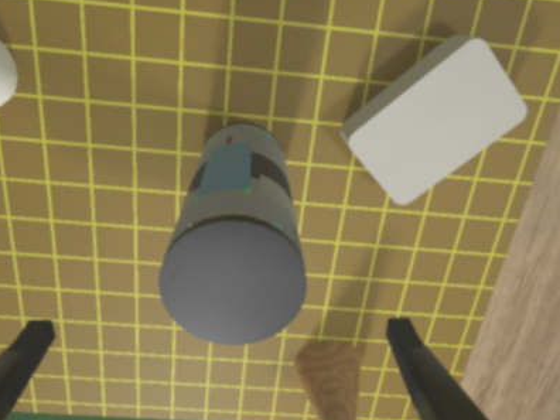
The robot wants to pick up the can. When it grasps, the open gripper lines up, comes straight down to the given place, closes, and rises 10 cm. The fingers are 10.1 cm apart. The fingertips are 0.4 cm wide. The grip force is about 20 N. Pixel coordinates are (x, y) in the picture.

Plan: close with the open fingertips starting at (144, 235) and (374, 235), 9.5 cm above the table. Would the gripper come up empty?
No.
